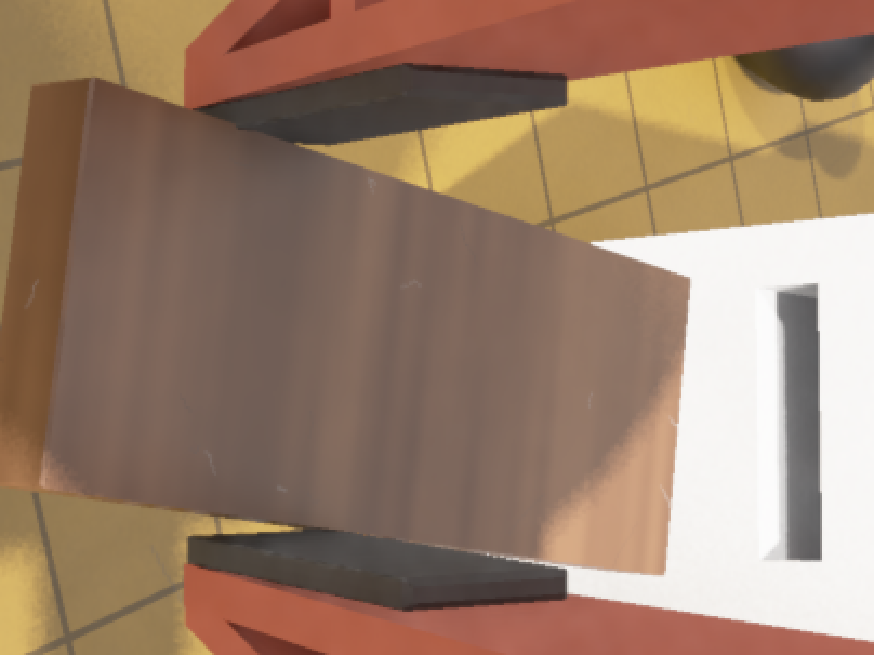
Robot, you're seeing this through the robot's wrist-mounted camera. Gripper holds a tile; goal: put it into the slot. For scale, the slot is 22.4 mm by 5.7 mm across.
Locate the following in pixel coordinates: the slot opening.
(788, 422)
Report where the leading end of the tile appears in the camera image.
(650, 425)
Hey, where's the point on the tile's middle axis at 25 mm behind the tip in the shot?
(436, 375)
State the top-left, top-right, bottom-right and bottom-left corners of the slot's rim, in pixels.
(756, 287), (818, 282), (822, 561), (759, 560)
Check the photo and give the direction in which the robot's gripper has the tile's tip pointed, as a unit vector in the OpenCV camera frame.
[0.66, 0.16, 0.73]
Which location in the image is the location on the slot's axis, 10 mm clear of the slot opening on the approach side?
(723, 416)
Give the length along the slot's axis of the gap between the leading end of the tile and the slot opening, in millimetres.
21.5
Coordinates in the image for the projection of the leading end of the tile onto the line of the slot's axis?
(640, 409)
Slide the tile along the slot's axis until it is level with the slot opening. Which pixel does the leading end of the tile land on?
(797, 436)
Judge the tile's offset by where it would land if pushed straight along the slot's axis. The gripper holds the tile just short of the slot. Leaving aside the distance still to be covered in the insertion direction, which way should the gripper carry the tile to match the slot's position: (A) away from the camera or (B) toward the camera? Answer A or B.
A
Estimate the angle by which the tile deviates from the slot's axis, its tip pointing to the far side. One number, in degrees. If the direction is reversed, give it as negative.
0
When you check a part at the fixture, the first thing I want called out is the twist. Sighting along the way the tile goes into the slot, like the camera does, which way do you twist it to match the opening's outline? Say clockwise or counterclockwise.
counterclockwise
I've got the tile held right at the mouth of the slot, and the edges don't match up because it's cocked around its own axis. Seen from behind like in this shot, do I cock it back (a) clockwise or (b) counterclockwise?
b
